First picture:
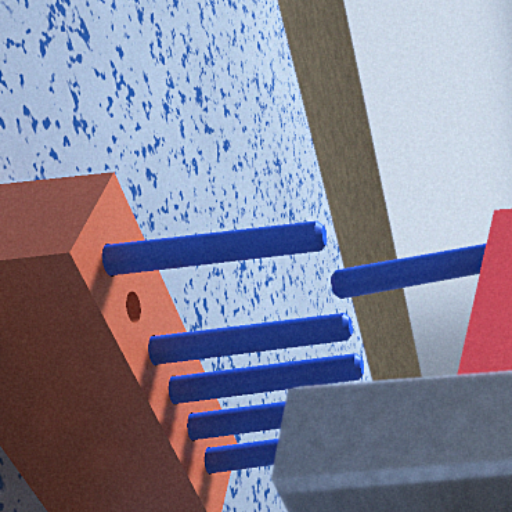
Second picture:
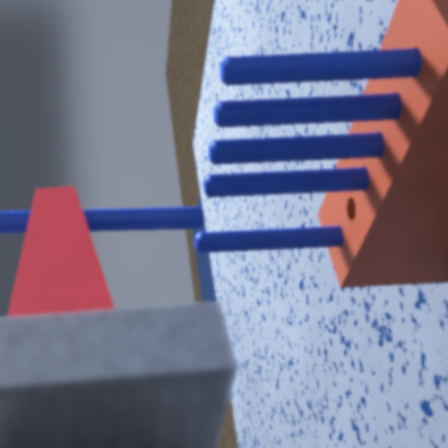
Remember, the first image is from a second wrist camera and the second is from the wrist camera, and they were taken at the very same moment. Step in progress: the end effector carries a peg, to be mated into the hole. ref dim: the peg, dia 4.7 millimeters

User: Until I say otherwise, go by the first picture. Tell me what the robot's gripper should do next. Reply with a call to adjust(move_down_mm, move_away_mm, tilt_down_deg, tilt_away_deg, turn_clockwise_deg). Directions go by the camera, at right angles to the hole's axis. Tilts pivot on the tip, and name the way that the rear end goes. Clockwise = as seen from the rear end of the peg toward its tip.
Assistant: adjust(-0.4, 0.4, 3, -1, 0)
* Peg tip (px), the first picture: (333, 285)
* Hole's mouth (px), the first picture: (133, 307)
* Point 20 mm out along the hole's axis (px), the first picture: (263, 291)
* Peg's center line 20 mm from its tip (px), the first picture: (457, 263)
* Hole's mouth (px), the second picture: (351, 209)
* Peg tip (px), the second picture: (203, 217)
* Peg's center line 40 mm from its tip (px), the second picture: (12, 222)
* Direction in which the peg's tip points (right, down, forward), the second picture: [1.00, -0.02, -0.05]
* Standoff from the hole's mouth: 31 mm
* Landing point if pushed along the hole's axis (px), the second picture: (352, 210)
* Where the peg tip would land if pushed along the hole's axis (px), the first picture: (132, 309)
